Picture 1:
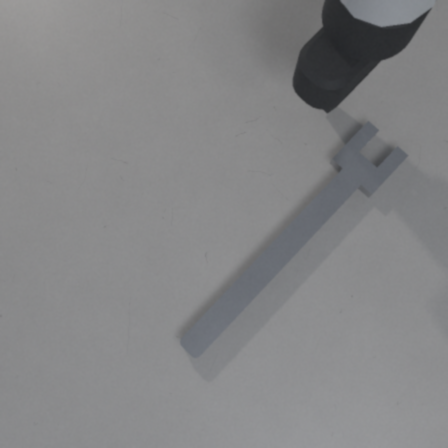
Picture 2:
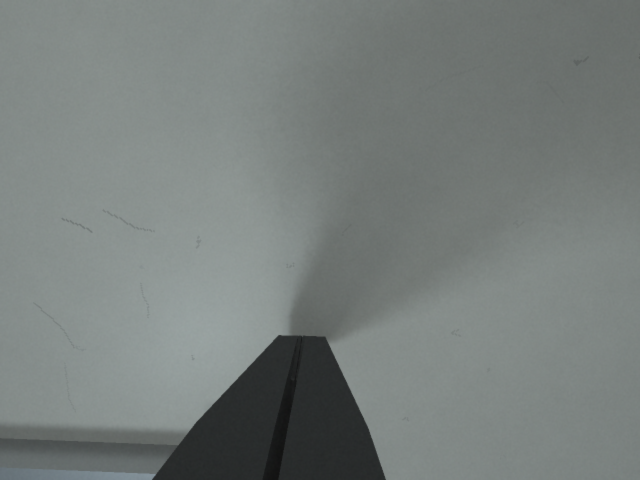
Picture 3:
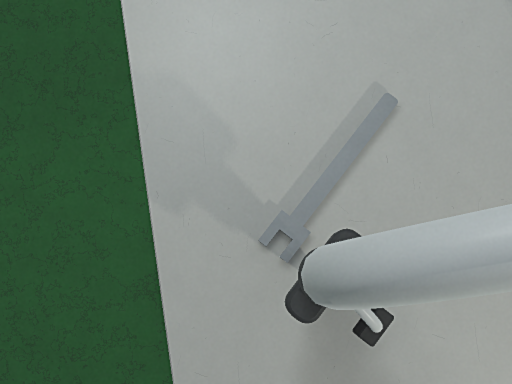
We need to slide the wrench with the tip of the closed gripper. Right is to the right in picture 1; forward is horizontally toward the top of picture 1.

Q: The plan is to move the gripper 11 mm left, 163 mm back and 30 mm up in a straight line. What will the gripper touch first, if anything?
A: Nothing
